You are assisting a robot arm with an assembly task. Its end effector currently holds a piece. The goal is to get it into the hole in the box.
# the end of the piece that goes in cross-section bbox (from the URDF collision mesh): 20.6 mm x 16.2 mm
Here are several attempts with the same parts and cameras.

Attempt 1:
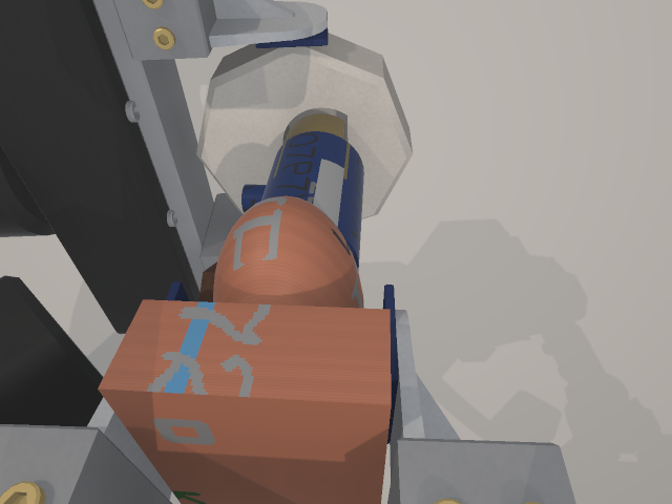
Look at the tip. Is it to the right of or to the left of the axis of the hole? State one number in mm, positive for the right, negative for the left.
0
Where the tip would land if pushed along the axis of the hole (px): (323, 146)

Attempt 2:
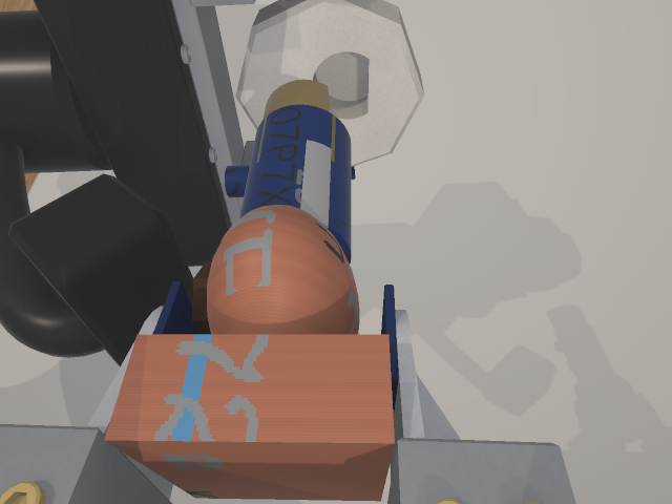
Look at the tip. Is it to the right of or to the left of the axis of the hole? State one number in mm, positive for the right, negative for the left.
-10
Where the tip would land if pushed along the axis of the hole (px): (315, 61)

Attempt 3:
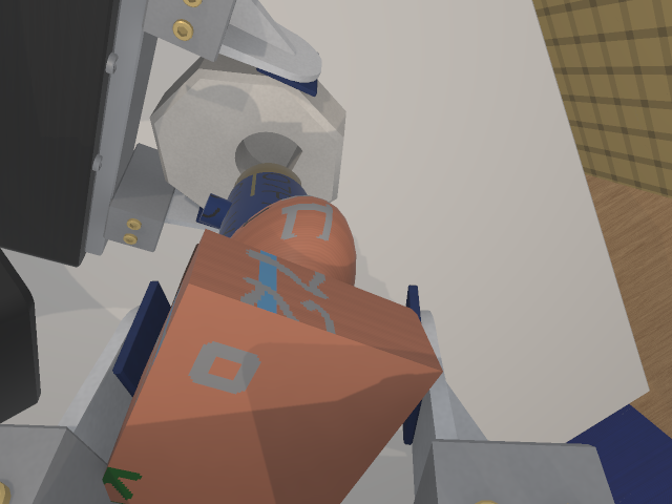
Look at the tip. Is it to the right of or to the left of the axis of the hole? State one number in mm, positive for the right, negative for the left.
2
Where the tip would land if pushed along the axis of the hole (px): (275, 169)

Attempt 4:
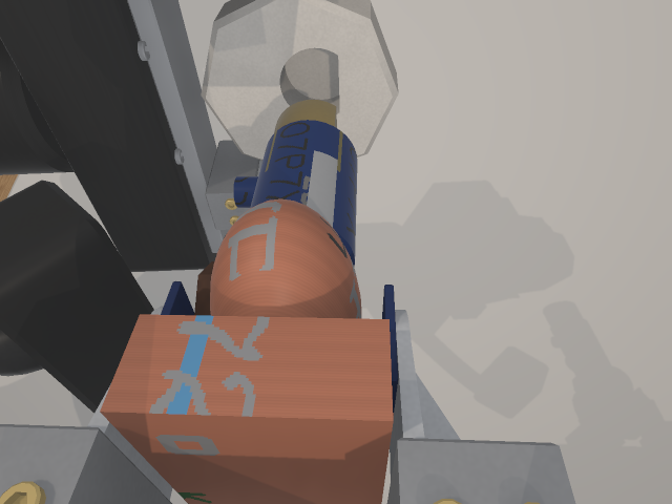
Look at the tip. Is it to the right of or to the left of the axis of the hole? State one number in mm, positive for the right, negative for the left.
1
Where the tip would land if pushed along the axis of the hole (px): (321, 90)

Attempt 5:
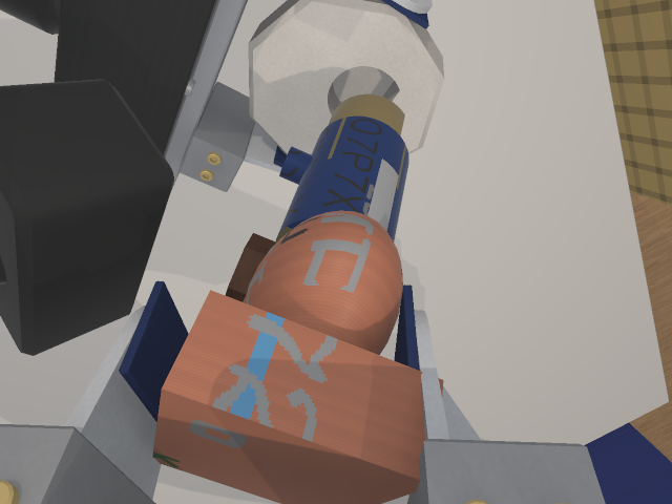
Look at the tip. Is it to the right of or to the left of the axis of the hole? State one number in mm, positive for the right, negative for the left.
3
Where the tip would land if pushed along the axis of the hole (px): (375, 88)

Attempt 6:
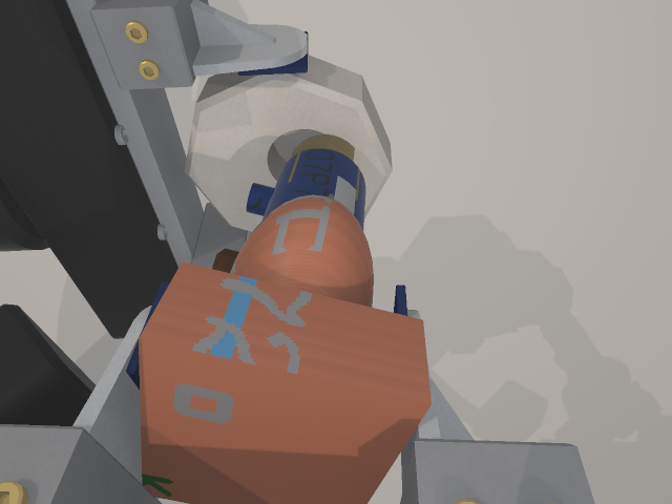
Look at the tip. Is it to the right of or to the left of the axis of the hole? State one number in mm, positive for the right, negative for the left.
6
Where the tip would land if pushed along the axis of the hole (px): (326, 164)

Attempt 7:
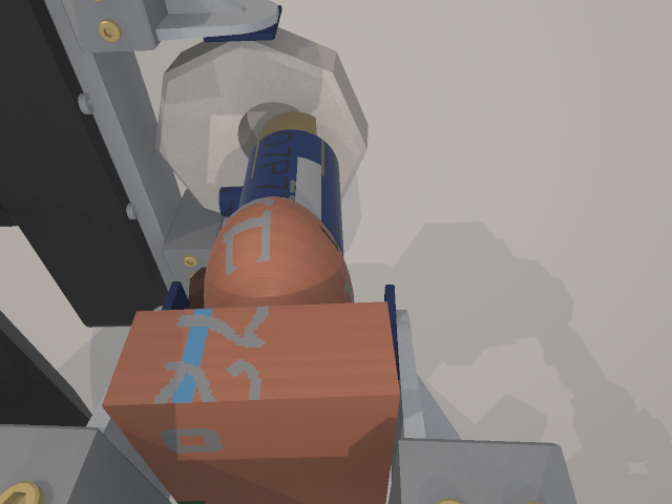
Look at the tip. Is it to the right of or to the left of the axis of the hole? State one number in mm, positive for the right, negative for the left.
5
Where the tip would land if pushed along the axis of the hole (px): (296, 141)

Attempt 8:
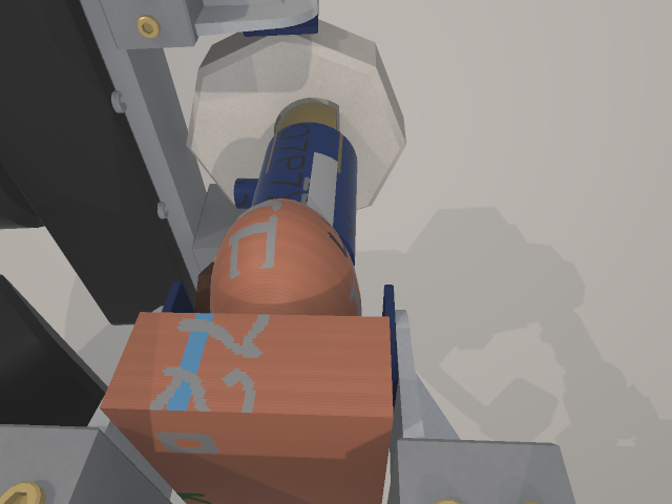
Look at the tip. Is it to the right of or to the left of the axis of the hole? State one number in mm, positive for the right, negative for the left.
0
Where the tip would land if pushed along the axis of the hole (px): (315, 136)
